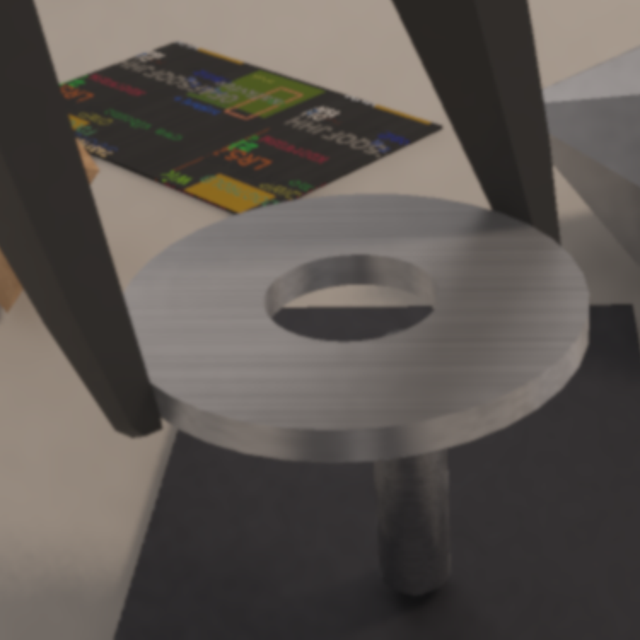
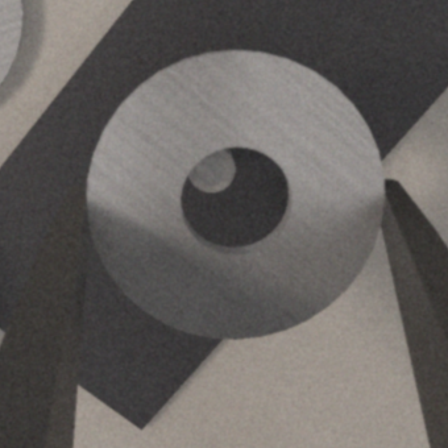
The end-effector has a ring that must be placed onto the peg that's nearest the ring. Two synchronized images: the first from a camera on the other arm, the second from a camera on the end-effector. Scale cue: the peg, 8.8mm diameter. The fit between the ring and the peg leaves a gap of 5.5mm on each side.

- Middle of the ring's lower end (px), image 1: (353, 327)
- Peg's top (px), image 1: (404, 340)
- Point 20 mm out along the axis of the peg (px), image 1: (397, 180)
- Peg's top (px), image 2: (212, 171)
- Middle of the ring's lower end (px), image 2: (234, 195)
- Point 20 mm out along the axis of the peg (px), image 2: (217, 201)
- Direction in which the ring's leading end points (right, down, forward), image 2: [-0.03, -0.21, 0.98]
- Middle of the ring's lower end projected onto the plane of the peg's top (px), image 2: (234, 193)
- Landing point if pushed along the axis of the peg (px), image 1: (354, 338)

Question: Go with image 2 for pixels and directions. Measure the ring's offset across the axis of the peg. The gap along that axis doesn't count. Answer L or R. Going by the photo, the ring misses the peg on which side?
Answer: R

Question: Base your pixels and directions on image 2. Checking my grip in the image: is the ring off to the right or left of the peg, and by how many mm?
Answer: Right, 4.1 mm

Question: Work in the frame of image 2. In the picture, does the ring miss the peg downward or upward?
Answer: It misses downward in the picture.

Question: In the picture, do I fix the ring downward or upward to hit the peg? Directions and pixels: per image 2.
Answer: Fix it upward in the picture.

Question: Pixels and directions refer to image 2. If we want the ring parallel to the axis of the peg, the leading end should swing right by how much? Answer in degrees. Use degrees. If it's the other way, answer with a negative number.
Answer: 0

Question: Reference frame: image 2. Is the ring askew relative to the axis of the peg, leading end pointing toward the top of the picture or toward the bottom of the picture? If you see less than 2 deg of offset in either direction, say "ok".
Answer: ok
